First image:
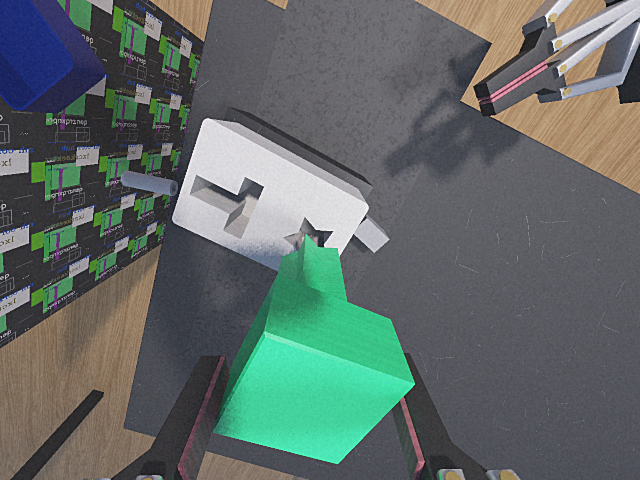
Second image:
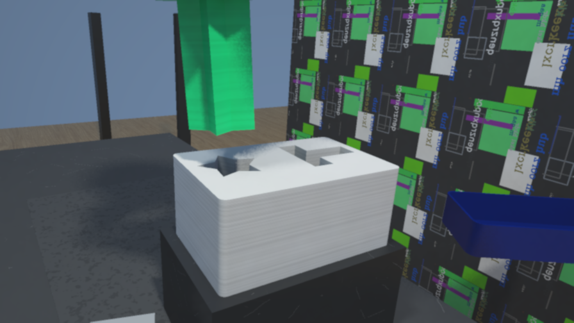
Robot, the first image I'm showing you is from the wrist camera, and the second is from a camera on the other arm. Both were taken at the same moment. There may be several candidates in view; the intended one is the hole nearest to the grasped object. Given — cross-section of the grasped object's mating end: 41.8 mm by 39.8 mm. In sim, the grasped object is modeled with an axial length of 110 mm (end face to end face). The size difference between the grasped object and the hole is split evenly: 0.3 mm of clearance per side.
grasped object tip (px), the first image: x=311, y=260
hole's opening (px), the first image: x=309, y=242
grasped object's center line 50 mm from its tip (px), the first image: x=310, y=303
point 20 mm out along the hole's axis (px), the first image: x=307, y=252
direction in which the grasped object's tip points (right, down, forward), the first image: [-0.02, -0.43, 0.90]
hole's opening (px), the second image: x=230, y=165
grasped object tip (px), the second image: x=223, y=126
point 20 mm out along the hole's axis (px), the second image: x=231, y=136
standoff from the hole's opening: 26.2 mm
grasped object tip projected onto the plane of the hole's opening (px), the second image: x=223, y=165
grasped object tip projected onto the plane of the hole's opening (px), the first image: x=312, y=246

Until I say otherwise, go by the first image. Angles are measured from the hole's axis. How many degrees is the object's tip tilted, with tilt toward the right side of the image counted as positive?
-3°

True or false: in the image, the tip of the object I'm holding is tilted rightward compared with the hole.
False

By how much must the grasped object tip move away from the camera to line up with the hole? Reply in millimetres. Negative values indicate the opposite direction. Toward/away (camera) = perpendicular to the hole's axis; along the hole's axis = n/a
-3.2

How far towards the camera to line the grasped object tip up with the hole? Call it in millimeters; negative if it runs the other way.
3.2

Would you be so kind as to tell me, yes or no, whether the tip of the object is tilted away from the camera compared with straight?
No

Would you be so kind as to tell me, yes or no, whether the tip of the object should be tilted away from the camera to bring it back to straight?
Yes
